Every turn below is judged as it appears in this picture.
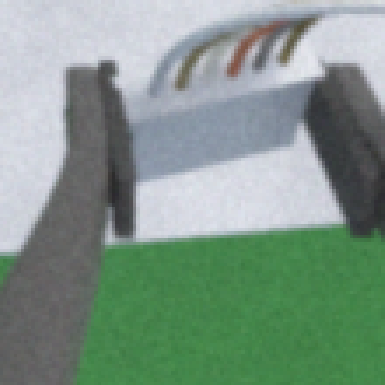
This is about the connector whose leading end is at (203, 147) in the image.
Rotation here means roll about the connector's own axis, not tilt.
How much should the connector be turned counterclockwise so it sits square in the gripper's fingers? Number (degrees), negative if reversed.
-15
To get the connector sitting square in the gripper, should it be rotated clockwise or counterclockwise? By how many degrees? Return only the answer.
15° clockwise
